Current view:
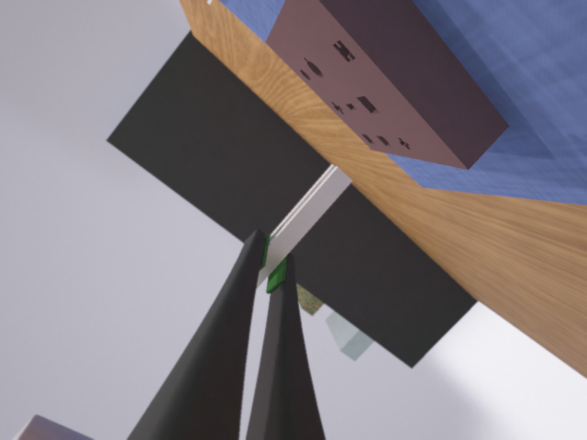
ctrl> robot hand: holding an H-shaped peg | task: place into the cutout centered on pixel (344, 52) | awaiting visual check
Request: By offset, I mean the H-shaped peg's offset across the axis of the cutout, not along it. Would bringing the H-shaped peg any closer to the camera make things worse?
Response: Yes

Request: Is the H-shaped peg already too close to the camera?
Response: Yes

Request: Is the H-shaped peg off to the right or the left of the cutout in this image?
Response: The right
